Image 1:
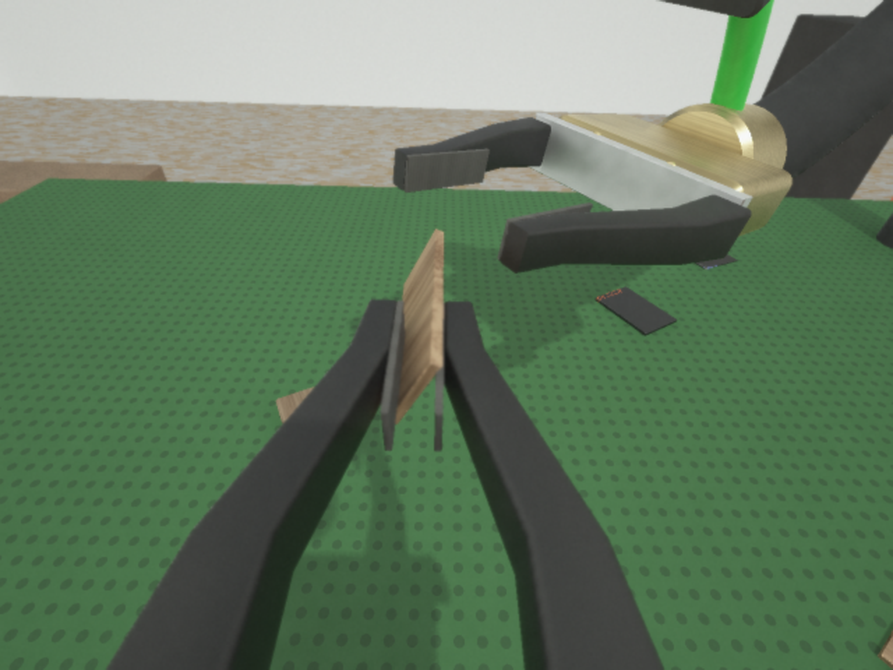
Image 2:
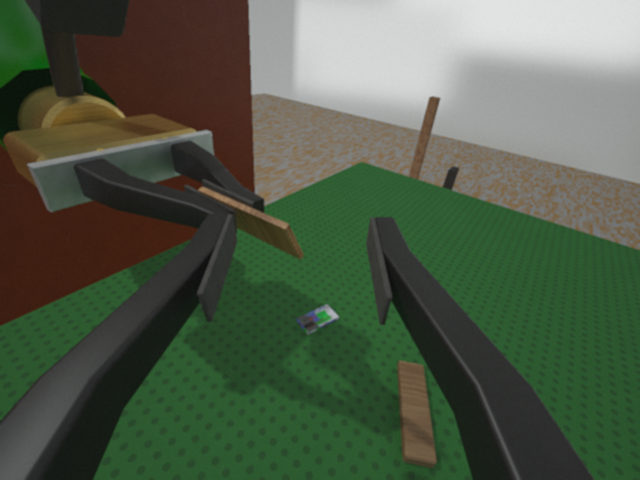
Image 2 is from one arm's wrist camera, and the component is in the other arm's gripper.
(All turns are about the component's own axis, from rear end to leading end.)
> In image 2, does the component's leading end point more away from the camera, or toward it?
Toward
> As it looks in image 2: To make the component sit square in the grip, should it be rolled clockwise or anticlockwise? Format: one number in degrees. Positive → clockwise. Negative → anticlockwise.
27
